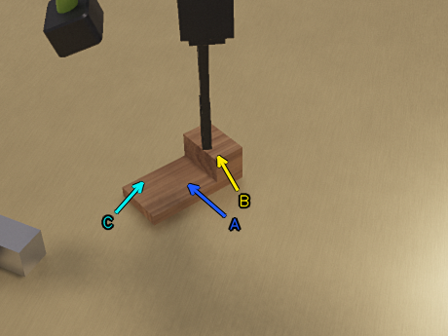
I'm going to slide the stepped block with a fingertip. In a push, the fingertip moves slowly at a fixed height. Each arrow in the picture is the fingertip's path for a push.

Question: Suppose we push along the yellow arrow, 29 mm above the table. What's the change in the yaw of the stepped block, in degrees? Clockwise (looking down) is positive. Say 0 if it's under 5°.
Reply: -15
